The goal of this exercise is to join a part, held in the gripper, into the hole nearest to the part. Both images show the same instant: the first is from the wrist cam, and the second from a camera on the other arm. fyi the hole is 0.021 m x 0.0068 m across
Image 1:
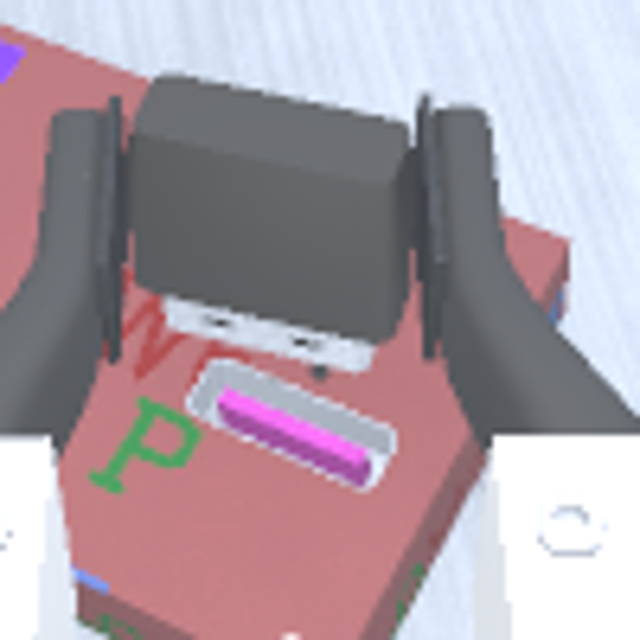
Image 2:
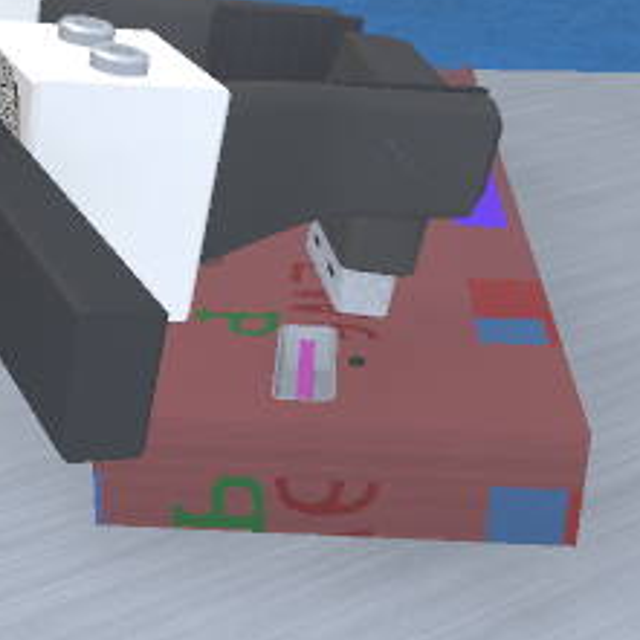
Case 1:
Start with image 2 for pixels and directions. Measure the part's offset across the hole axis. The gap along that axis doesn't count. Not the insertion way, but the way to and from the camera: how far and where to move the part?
3 mm closer to the camera
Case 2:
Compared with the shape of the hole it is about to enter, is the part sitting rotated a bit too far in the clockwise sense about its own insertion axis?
No
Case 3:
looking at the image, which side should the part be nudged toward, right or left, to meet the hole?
left
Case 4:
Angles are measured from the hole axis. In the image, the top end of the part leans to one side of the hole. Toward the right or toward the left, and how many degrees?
Toward the right, 10°
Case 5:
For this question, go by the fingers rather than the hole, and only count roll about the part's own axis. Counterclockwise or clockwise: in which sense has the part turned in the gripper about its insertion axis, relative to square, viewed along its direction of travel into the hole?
Clockwise
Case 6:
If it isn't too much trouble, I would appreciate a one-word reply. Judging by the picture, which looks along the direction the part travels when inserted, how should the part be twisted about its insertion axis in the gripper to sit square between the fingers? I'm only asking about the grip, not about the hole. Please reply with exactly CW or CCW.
CCW
